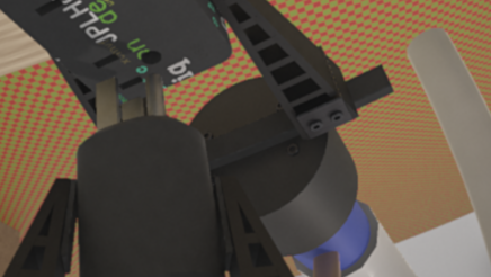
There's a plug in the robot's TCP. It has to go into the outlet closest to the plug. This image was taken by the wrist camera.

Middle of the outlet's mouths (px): (133, 65)
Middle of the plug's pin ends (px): (135, 84)
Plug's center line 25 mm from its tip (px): (141, 165)
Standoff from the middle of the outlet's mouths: 6.9 mm
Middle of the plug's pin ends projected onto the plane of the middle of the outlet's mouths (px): (133, 65)
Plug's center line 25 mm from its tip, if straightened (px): (141, 162)
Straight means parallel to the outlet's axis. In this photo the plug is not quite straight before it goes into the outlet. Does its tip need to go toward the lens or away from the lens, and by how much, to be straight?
Away from the lens, 5°
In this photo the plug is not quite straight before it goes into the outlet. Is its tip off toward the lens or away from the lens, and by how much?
Toward the lens, 5°
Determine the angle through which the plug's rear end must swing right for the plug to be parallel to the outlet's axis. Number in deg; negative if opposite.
0
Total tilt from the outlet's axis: 5°
